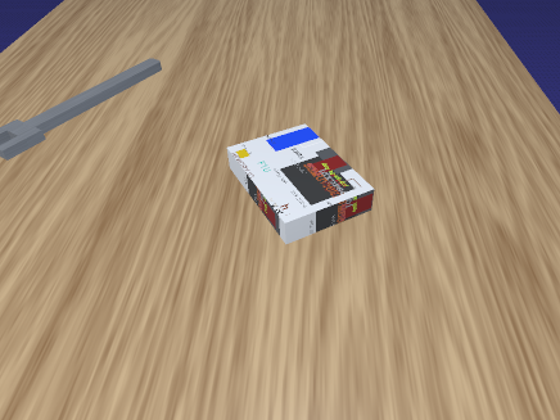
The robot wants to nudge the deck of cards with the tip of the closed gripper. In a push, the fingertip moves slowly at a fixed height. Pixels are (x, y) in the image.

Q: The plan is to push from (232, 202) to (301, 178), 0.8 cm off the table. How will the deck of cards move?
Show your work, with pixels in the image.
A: In the image, it goes mostly right.
The center of mass is at (296, 177).
The push's line passes through the center of mass.
Pushing right, through the center of mass, slides it with almost no turn.
Answer: It slides along with almost no turn.
